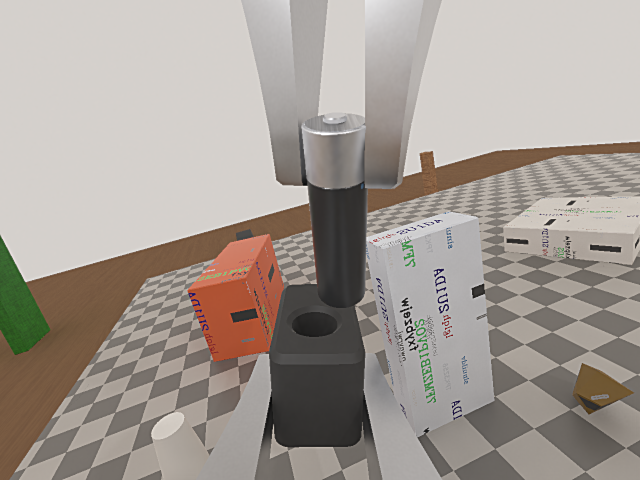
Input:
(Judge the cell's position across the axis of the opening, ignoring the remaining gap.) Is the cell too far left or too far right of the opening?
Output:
right

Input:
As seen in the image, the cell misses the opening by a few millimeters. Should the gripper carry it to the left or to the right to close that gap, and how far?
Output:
To the left, 8 mm

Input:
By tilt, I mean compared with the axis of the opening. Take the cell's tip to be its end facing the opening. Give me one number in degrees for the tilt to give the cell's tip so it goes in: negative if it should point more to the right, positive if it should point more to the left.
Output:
+3.0°

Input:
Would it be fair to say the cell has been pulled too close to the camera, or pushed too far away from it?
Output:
pulled

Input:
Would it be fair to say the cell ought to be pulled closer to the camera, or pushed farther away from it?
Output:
pushed

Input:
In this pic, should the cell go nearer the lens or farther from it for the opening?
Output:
Farther

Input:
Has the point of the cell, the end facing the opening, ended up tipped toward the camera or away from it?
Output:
Away from it

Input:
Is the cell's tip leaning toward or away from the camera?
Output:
It's leaning away from the camera.

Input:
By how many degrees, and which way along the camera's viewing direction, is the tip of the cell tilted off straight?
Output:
17.6° away from the camera
